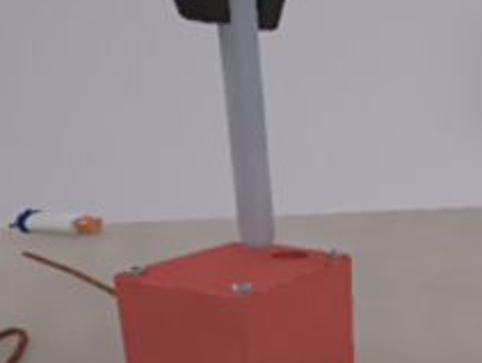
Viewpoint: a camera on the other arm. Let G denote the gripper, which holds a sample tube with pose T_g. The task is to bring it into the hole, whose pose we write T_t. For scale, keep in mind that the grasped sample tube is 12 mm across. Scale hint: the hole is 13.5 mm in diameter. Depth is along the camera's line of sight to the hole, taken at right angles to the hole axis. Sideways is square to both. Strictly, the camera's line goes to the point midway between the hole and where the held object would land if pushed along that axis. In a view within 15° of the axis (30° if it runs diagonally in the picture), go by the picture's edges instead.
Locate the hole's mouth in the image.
(289, 255)
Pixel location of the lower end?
(258, 249)
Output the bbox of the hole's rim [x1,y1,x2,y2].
[270, 250, 309, 259]
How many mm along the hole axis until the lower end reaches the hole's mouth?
2 mm
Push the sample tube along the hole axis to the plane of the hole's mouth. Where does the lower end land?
(259, 255)
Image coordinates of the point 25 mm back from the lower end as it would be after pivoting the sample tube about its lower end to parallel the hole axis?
(253, 179)
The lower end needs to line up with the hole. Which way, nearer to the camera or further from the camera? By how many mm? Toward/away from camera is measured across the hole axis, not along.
Can't tell exactly from this view: probably between 8 mm nearer and 6 mm further. I'd look again from closer, or from another side.
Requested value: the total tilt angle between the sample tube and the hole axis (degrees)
1
